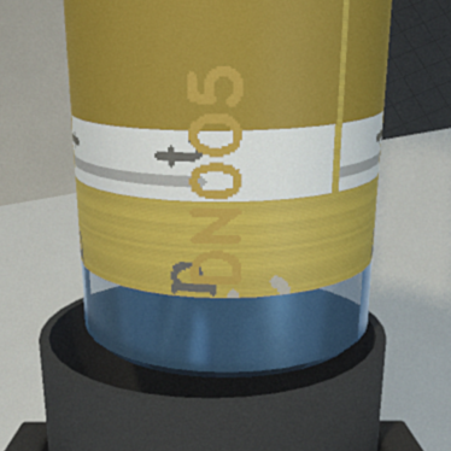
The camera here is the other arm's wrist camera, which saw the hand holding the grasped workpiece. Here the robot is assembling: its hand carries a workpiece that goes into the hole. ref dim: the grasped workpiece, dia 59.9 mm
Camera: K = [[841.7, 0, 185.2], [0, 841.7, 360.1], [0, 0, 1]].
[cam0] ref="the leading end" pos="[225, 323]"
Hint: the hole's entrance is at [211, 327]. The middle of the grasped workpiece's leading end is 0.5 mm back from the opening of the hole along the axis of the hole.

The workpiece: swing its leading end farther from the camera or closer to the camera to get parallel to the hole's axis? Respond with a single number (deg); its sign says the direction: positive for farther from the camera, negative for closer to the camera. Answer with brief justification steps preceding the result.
If it were straight, the workpiece would be seen about 69° from end-on
It's seen about 69° from end-on
Its rear end leans 69 - 69 = 0°
Answer: 0

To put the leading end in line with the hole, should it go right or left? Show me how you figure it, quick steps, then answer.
Leading end at [225, 323], hole at [211, 327]
Gap along the axis ≈ 0.5 mm
Pushed straight in, it lands at [225, 325]
Its miss has a component of 13.9 px right
Scale that way ≈ 4.64 px/mm
Offset = 13.9 / 4.64 = 3.0 mm
Answer: Left
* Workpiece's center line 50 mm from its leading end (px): [225, 80]
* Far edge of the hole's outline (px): [212, 277]
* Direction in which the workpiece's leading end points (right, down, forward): [0.02, 0.92, 0.40]
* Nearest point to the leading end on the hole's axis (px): [211, 325]
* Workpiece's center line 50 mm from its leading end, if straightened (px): [225, 80]
